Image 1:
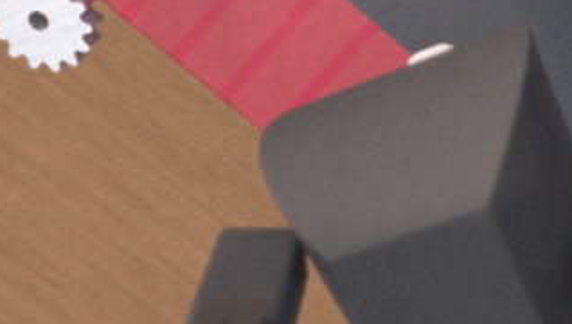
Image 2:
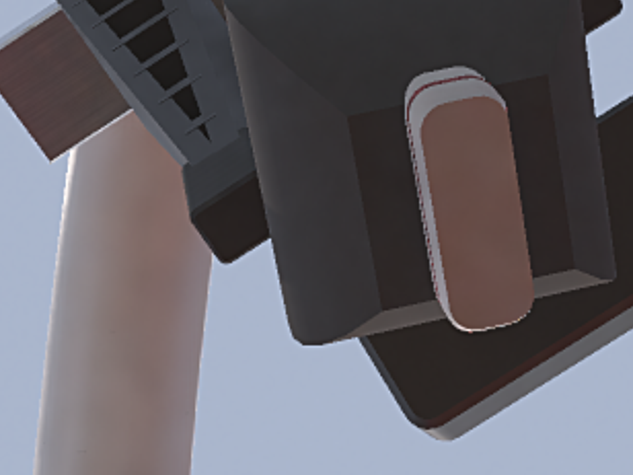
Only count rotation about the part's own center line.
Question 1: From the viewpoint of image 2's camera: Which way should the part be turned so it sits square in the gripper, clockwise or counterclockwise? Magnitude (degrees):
22° counterclockwise
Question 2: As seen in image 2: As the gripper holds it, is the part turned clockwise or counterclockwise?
clockwise
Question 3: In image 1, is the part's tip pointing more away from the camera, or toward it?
away
